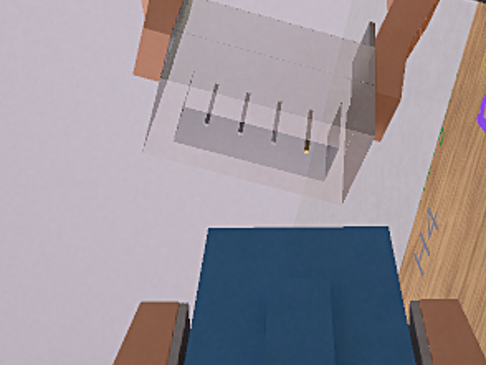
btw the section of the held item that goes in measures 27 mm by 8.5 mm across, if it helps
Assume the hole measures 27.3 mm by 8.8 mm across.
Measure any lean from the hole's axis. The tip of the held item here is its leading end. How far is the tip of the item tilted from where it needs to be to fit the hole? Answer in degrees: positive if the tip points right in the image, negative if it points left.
-3°

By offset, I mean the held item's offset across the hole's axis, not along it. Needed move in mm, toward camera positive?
2 mm

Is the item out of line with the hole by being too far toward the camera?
No

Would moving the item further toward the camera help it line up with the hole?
Yes

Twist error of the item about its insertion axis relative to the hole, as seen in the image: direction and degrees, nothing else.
counterclockwise 17°

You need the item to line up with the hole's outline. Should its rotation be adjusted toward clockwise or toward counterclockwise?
It should be adjusted toward clockwise.

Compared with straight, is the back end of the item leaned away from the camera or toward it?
Toward the camera

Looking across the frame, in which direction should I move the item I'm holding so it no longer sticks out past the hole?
To the left.

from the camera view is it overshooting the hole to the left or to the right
to the right
